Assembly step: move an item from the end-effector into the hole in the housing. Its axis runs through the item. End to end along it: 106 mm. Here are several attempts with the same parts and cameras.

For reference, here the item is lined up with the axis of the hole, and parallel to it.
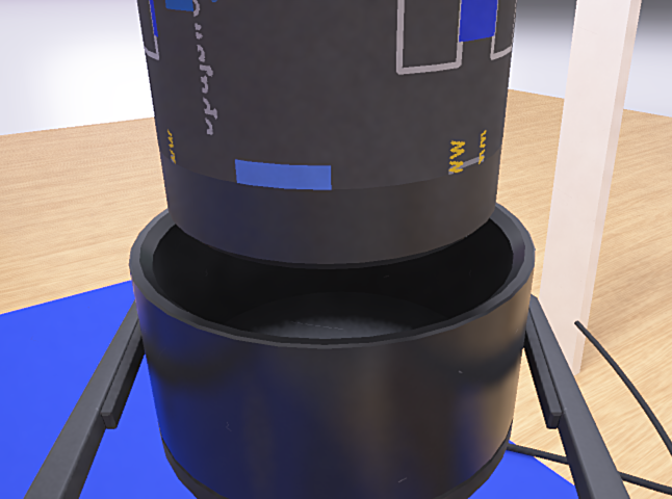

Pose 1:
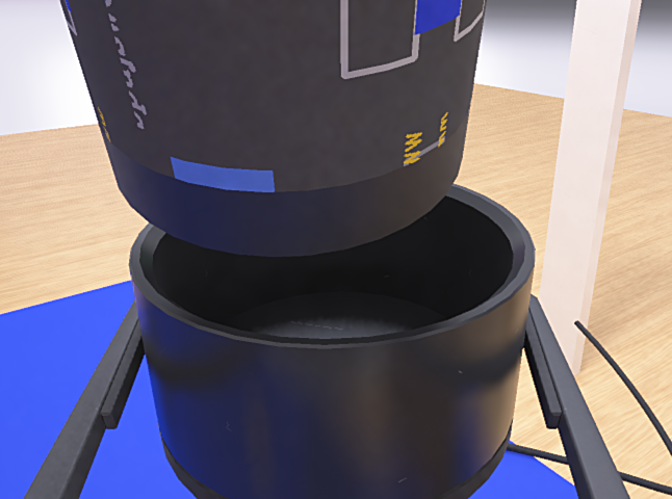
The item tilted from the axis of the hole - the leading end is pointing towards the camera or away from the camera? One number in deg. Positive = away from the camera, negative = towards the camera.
+16
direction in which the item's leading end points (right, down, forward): [-0.01, 0.73, 0.68]
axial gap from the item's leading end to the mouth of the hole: 19 mm

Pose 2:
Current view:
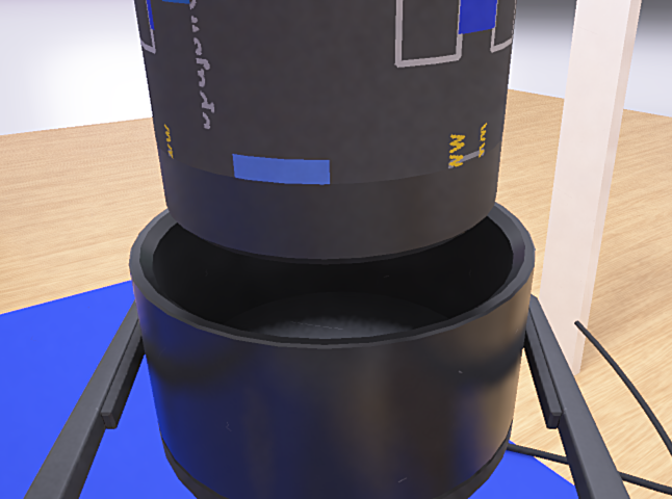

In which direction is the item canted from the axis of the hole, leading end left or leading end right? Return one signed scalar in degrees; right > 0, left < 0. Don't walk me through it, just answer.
0

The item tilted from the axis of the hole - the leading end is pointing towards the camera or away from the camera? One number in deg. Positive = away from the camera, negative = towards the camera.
+1
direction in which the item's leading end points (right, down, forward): [0.00, 0.89, 0.46]
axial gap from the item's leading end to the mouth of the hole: 9 mm

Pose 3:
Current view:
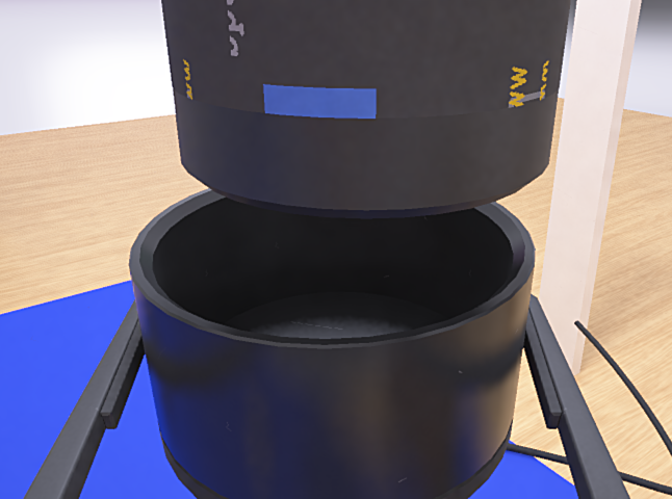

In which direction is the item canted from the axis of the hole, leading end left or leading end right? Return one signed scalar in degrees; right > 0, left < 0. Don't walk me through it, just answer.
0

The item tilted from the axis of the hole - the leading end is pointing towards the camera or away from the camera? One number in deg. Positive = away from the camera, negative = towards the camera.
-2
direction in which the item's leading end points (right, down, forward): [0.00, 0.91, 0.42]
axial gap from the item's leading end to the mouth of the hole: 19 mm

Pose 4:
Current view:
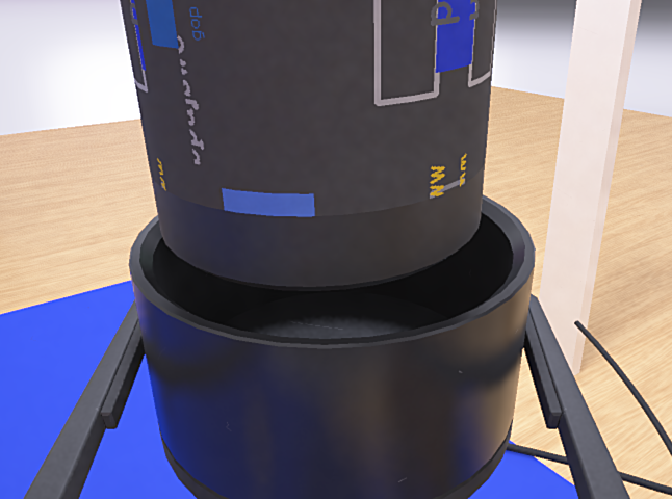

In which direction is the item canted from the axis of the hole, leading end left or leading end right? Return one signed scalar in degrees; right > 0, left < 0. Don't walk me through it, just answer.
+1

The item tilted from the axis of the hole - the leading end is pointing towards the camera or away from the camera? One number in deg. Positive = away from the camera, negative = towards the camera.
0
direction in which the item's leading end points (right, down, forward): [0.02, 0.89, 0.45]
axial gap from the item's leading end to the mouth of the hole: 3 mm

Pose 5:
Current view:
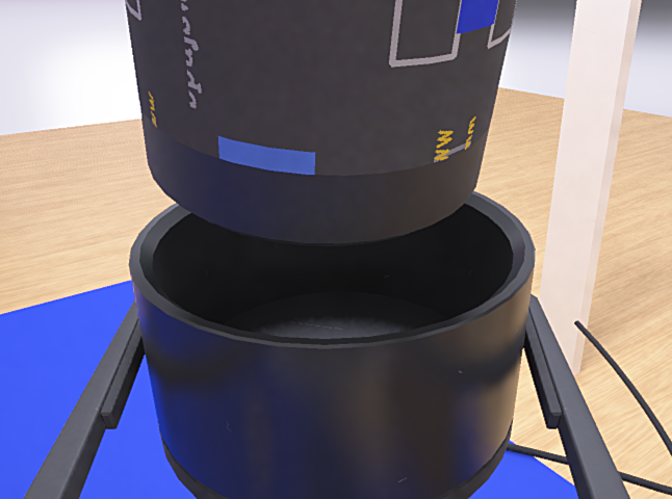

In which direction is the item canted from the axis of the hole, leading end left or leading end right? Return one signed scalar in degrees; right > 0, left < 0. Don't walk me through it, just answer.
-4

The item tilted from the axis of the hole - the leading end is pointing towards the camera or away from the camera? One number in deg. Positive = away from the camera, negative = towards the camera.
+10
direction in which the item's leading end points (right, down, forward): [-0.08, 0.80, 0.59]
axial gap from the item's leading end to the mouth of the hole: 15 mm

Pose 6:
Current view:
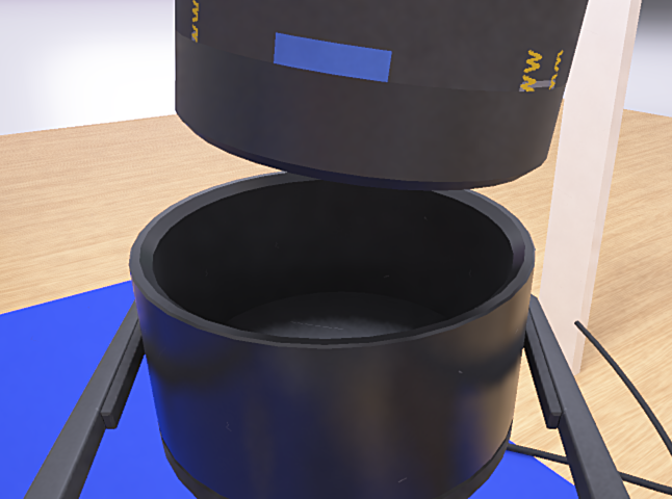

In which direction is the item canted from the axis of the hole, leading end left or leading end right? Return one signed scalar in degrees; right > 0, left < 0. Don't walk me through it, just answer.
-7

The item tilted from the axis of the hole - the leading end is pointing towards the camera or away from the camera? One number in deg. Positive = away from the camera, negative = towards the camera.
-2
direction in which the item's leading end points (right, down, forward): [-0.13, 0.90, 0.42]
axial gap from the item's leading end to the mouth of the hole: 24 mm
